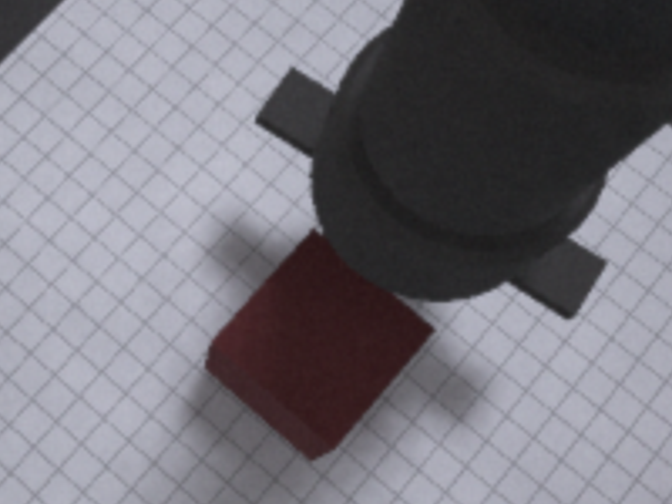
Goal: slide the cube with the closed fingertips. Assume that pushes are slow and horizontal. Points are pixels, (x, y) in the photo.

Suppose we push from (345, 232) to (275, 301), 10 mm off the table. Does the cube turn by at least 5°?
Yes.
